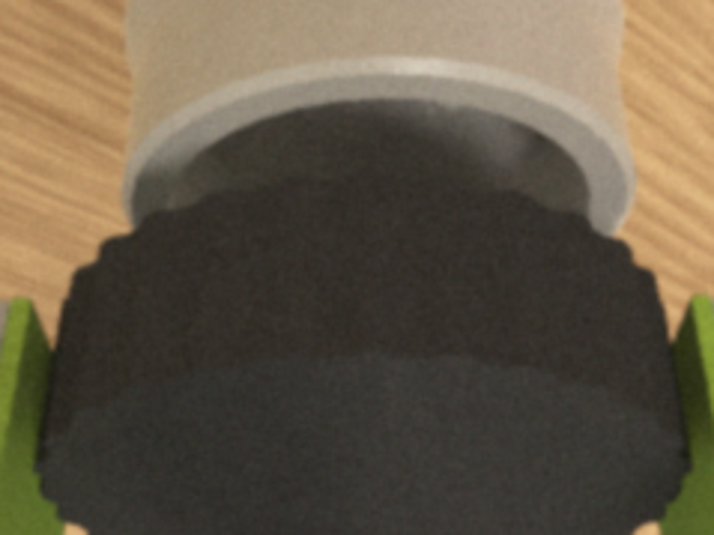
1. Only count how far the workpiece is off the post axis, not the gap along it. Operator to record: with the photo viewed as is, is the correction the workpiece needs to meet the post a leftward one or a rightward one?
Rightward

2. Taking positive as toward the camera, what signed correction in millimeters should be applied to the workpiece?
+4.8 mm

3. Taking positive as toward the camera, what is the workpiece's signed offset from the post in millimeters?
-4.8 mm

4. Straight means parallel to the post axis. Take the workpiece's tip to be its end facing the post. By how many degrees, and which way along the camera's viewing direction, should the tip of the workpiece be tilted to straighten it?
2° toward the camera

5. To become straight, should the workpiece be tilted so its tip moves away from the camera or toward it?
It should be tilted so its tip moves toward the camera.

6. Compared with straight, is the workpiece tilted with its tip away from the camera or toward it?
It's tilted with its tip away from the camera.
